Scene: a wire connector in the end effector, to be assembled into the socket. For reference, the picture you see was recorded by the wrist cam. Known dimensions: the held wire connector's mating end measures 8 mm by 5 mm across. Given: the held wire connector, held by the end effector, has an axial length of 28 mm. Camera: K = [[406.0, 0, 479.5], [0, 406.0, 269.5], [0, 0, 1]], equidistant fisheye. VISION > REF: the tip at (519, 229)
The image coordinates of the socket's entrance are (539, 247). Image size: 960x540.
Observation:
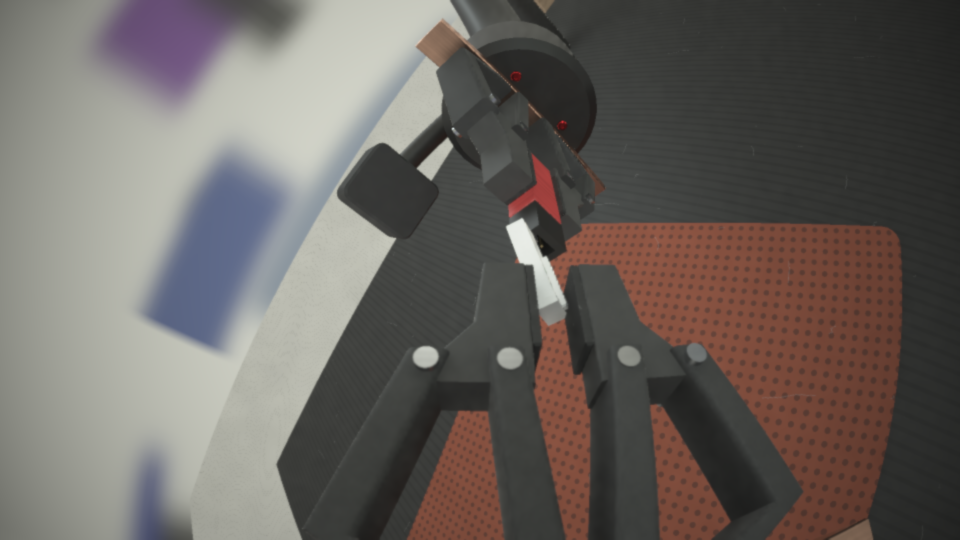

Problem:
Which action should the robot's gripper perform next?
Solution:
Swing the wire connector's back end 13° left and 9° to the near side, pivoting on its tip. Roll it 17° counterclockwise, as seen from its back end. Move the wire connector 5.1 mm right and 8.4 mm to the far side. Then slide it straight in.
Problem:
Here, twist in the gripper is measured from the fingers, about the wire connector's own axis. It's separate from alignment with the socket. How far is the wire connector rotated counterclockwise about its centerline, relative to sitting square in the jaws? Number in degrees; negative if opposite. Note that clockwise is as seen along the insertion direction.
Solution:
28
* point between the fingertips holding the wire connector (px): (548, 282)
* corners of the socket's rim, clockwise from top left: (523, 244), (537, 234), (555, 250), (541, 259)
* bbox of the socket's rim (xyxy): [523, 234, 555, 259]
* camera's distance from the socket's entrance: 11.9 cm
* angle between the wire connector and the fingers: 15°
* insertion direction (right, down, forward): [0.02, -0.70, 0.71]
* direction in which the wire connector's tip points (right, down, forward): [-0.22, -0.76, 0.61]
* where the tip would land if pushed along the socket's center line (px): (519, 226)
